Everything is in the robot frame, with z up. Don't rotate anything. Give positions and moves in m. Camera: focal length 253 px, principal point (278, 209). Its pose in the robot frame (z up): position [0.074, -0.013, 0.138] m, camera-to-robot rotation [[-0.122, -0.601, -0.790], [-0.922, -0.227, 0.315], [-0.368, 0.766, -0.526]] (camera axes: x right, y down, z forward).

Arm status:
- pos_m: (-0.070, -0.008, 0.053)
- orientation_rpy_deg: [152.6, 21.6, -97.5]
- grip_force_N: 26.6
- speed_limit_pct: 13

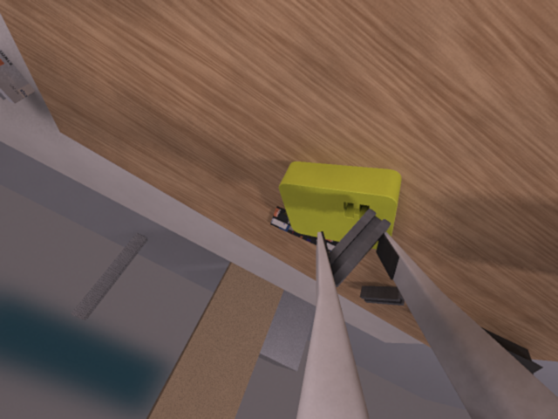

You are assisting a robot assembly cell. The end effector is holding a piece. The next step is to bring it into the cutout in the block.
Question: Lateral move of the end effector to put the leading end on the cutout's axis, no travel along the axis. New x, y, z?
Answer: (-0.080, 0.007, 0.053)
